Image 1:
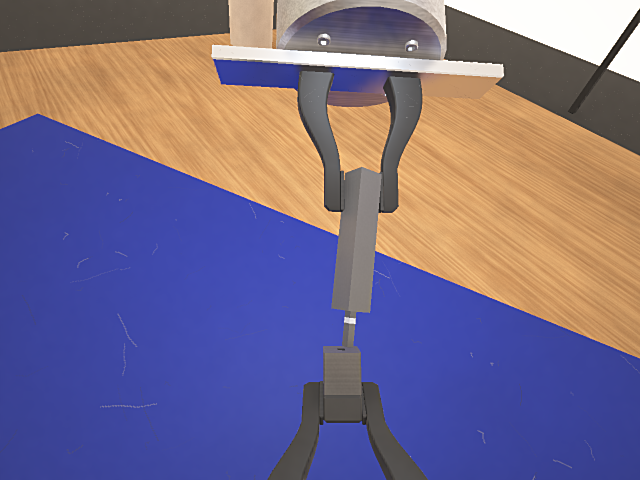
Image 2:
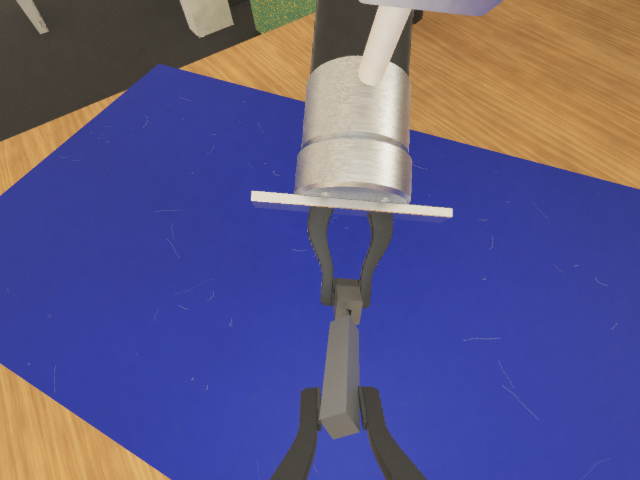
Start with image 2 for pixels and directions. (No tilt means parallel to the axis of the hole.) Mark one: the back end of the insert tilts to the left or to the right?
left

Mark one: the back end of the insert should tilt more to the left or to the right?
right

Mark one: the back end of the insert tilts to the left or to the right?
left

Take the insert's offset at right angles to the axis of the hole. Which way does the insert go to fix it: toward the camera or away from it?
Away from the camera, 2.7 mm.

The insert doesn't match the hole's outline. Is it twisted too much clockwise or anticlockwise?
anticlockwise

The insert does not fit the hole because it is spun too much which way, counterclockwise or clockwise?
counterclockwise

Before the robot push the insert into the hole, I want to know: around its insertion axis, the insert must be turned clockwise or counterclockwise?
Clockwise

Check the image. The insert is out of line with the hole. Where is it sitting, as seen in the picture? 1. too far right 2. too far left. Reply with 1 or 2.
2

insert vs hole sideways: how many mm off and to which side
1.5 mm, left

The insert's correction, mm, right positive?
1.5 mm
